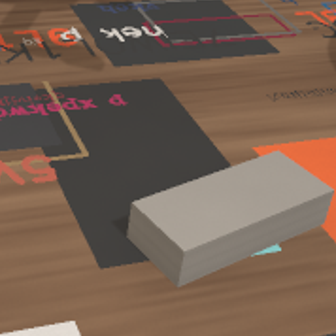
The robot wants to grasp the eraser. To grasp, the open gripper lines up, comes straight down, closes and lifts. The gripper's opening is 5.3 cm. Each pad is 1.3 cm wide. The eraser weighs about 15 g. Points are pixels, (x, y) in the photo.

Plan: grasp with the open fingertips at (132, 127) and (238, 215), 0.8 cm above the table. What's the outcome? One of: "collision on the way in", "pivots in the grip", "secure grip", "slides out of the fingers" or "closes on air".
collision on the way in
